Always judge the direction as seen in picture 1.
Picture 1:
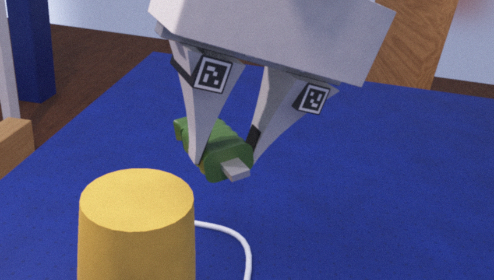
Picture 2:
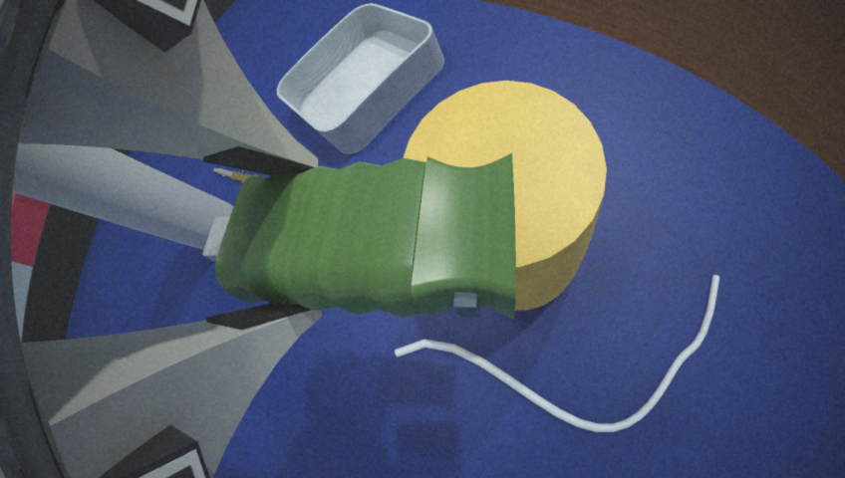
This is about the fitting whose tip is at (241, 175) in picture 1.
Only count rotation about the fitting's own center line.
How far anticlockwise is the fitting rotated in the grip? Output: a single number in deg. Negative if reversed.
26
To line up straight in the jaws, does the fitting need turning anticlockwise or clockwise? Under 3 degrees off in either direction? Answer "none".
Clockwise
